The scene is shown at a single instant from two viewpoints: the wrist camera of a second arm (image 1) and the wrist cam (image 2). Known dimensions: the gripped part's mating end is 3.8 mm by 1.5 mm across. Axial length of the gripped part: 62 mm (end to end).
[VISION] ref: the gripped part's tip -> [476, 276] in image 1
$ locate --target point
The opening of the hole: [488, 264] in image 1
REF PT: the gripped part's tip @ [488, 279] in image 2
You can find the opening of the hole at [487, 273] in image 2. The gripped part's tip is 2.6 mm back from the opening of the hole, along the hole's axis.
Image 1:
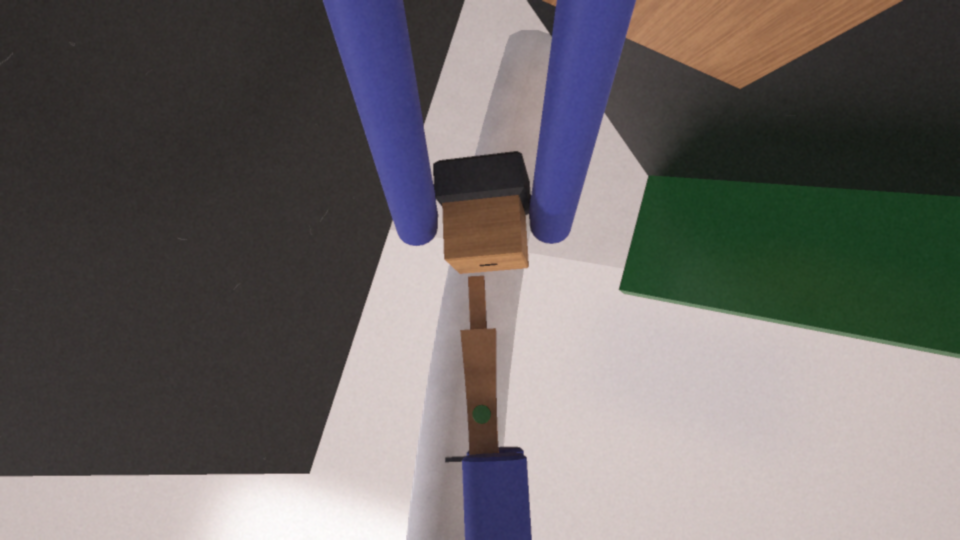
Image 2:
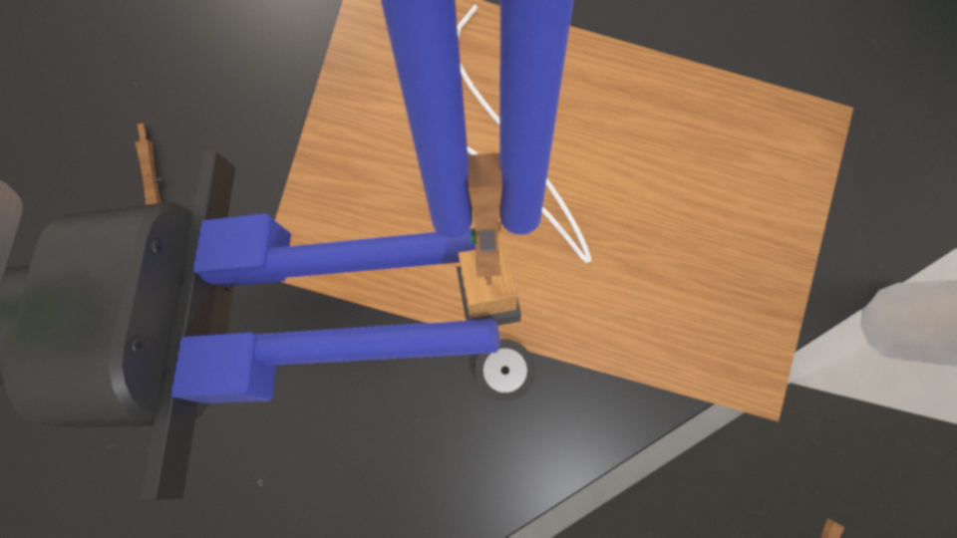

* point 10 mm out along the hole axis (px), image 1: [490, 307]
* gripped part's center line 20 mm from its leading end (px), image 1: [480, 363]
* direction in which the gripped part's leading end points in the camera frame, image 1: [-0.04, -0.97, 0.23]
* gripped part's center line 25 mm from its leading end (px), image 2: [487, 245]
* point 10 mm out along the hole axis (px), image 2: [486, 260]
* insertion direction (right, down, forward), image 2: [0.04, 0.39, 0.92]
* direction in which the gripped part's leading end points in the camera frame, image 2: [0.04, 0.39, 0.92]
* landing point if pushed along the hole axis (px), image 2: [488, 282]
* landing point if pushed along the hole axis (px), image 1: [475, 265]
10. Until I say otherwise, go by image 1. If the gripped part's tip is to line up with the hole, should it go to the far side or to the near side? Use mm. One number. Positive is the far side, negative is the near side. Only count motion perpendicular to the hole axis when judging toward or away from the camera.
-0.3
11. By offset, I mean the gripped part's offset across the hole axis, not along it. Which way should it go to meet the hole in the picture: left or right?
Right
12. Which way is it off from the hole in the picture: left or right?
Left
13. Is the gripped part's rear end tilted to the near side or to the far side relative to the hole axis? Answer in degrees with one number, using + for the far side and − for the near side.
0
